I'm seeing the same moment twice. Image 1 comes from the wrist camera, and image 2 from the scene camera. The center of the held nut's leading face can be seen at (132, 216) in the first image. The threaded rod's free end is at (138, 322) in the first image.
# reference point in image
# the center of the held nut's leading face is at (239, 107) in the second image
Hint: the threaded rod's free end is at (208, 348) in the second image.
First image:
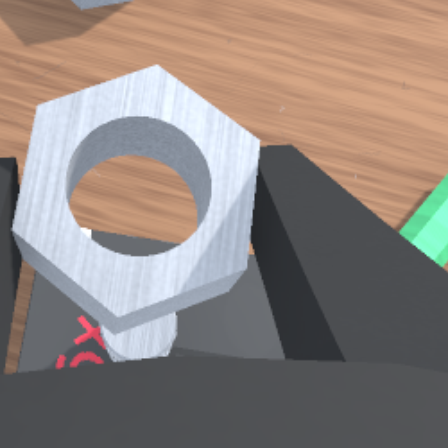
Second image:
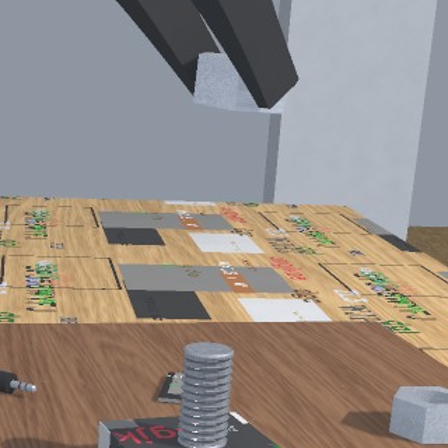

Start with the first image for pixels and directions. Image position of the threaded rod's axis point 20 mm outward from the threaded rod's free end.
(138, 312)

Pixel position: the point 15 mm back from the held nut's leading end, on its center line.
(137, 188)

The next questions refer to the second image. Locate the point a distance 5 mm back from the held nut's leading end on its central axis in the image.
(241, 92)

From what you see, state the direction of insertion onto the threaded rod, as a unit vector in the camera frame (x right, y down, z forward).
[-0.04, 0.94, 0.34]

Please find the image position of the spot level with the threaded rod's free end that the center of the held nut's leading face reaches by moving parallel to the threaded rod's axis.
(221, 346)

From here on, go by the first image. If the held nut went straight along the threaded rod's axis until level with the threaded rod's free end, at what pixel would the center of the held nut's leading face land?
(134, 296)

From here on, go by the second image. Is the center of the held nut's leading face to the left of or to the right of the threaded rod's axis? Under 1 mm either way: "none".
right

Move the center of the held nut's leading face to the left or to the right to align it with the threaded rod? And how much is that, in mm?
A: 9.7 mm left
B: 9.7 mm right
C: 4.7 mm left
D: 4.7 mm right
C

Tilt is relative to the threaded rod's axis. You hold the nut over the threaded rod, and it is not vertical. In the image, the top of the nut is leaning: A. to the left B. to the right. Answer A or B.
B

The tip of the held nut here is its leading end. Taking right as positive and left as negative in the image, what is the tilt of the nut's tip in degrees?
-4°

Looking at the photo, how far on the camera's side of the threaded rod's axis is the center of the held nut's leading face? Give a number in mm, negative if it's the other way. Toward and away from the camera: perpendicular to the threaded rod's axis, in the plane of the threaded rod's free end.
-4.2
